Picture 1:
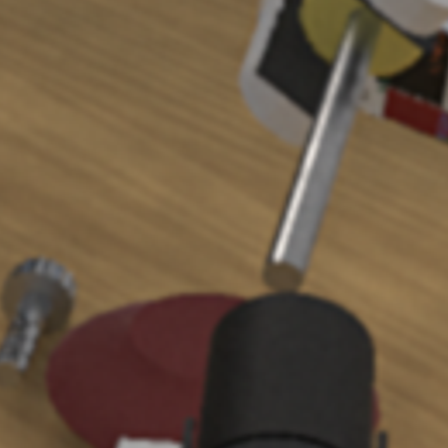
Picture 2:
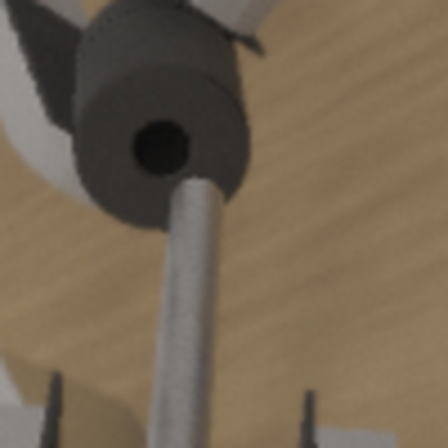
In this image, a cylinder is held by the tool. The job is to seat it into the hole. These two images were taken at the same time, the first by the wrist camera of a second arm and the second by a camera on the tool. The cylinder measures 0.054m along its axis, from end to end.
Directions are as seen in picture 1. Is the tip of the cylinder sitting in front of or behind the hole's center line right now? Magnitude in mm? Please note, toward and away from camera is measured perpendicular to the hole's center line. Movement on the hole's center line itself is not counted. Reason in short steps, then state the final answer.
Picture 1: tip at [282, 277], hole at [292, 350]
Picture 2: tip at [197, 201], hole at [162, 149]
Let g be the gap along the axis, d the offset away from picture 1's camera, and s the offset to the right in picture 1
s ≈ -1.4 mm
In picture 1 it looks 6.8 mm out along the axis: 0.7 g - 0.72 d = 6.8
In picture 2 it looks 4.1 mm out along the axis: 0.33 g + 0.61 d + 0.72 s = 4.1
Solving: g = 11.8 mm, d = 2.0 mm
Answer: behind, 2.0 mm

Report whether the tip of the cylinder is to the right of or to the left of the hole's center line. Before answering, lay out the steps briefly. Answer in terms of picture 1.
Tip at [282, 277], hole at [292, 350]
Gap along the axis ≈ 11.8 mm
Pushed straight in, it lands at [274, 365]
Its miss has a component of 16.1 px to the left
Scale that way ≈ 11.25 px/mm
Offset = 16.1 / 11.25 = 1.4 mm
Answer: left

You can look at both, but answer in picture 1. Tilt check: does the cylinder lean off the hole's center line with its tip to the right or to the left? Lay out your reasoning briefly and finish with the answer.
Tip at [282, 277]
30 mm back along its center line: [338, 102]
If it were straight, that would be at [298, 91]
The difference has a component of 40.9 px to the right
At about 9.31 px/mm, that's 40.9 / 9.31 = 4.4 mm
Its tail end leans asin(4.4 / 30) = 8° that way, so its tip points to the left
Answer: left

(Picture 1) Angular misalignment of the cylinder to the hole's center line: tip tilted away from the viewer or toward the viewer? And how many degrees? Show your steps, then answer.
Tip at [282, 277]
30 mm back along its center line: [338, 102]
If it were straight, that would be at [298, 91]
The difference has a component of 5.8 px away from the viewer
At about 7.63 px/mm, that's 5.8 / 7.63 = 0.8 mm
Its tail end leans asin(0.8 / 30) = 2° that way, so its tip points toward the viewer
Answer: toward, 2°
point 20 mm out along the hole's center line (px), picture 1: [303, 207]
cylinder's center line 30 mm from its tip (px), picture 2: [181, 419]
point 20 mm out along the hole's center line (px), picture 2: [167, 240]
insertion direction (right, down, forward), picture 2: [-0.02, -0.42, 0.91]
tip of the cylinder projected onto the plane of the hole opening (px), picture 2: [192, 150]

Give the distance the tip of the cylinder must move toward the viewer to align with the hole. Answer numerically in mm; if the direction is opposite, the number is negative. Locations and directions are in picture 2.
+0.3
